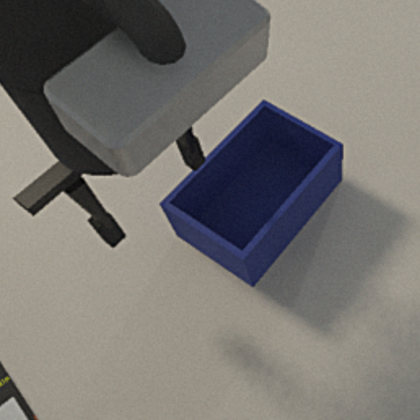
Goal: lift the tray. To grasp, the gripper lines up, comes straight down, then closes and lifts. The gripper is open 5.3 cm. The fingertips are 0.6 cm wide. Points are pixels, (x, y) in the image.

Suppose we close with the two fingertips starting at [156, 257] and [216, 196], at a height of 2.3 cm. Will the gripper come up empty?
No.
